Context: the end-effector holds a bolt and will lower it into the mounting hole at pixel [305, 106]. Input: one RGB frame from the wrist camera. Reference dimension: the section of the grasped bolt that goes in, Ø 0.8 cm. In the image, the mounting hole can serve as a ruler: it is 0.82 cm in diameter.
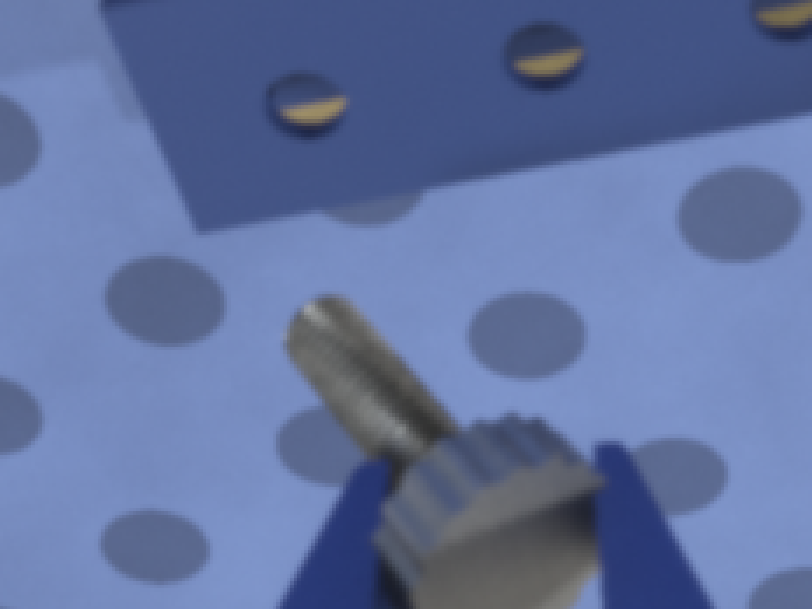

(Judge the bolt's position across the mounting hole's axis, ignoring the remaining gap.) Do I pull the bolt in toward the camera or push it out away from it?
Pull it in toward the camera, 13 mm.
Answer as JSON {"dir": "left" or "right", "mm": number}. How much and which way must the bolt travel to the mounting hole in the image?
{"dir": "left", "mm": 4}
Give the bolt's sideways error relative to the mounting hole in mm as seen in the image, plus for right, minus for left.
+4 mm
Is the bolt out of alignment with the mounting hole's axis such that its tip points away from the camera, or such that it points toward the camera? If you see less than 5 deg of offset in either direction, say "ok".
Away
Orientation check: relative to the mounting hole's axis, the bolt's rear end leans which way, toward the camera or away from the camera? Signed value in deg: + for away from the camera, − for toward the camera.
-11
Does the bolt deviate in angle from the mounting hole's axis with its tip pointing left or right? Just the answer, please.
Left
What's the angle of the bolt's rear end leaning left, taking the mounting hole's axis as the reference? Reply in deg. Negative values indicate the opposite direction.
-30
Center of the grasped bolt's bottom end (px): (319, 328)
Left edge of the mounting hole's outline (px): (264, 101)
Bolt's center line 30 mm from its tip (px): (486, 528)
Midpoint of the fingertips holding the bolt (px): (493, 466)
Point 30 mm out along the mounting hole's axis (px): (270, 321)
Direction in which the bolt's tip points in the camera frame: [-0.53, -0.35, 0.78]
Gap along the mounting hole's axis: 17 mm
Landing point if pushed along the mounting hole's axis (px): (334, 213)
